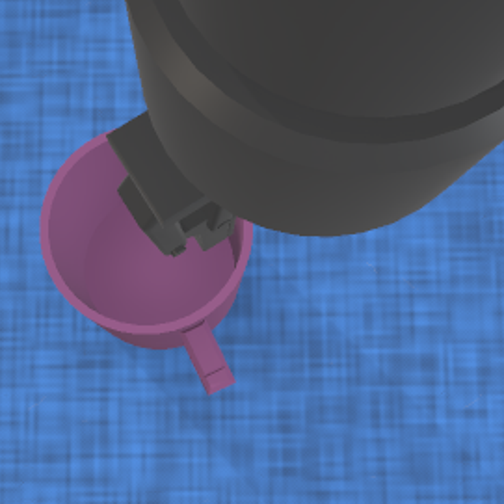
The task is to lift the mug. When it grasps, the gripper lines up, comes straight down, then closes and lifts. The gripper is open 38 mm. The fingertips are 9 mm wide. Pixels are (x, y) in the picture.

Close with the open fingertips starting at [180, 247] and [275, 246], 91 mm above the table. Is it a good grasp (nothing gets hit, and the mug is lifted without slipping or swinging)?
Yes.
